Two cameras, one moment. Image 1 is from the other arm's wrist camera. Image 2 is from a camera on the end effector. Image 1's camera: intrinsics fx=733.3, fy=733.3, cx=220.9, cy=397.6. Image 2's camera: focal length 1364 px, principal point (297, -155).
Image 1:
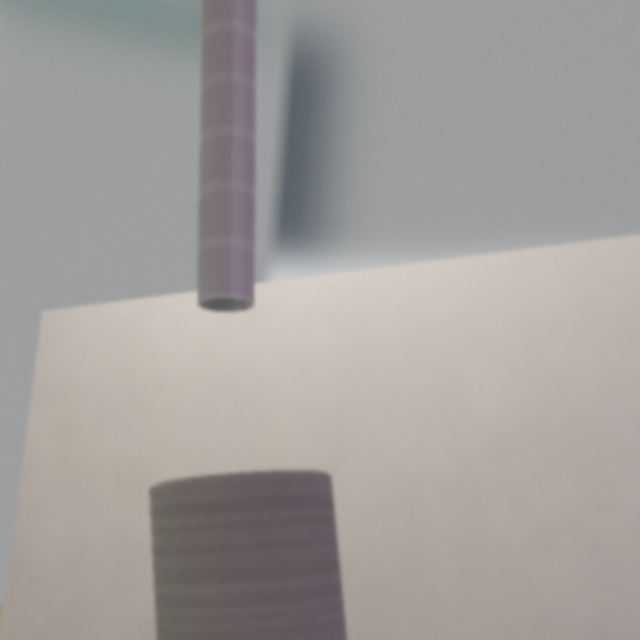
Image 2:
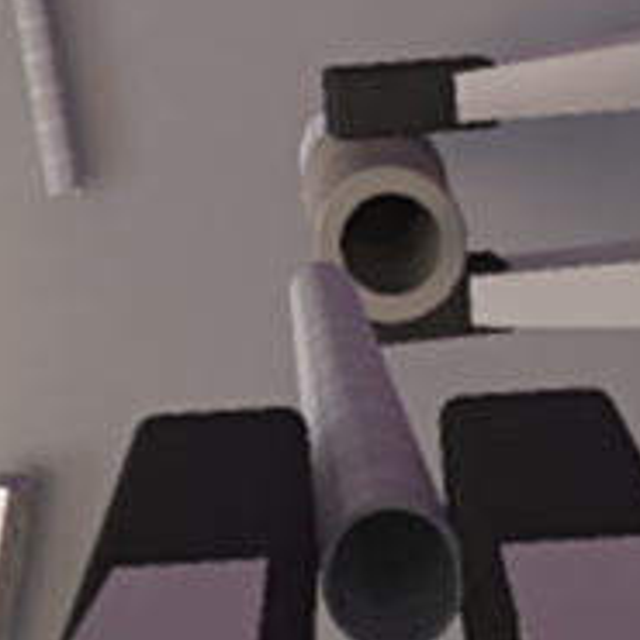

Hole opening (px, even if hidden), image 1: (240, 479)
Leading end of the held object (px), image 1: (225, 304)
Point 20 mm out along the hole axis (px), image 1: (226, 291)
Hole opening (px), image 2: (391, 243)
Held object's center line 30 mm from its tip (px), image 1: (228, 70)
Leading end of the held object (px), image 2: (323, 294)
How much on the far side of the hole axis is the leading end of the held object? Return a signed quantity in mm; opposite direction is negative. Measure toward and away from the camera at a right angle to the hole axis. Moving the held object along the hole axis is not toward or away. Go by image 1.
8.4
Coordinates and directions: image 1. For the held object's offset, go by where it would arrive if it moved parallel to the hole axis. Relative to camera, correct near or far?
Near
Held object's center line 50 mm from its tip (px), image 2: (353, 418)
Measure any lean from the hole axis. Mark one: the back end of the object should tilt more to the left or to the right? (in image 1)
left
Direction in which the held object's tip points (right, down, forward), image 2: [-0.02, 0.16, 0.99]
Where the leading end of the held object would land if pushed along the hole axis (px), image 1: (238, 485)
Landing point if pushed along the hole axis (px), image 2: (320, 249)
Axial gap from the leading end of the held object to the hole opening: 21.2 mm
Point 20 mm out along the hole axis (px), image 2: (403, 285)
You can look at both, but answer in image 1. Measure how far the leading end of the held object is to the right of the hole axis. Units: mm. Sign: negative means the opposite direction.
-0.2
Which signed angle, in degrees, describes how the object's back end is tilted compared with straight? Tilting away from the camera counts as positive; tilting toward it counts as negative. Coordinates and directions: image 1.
-2°
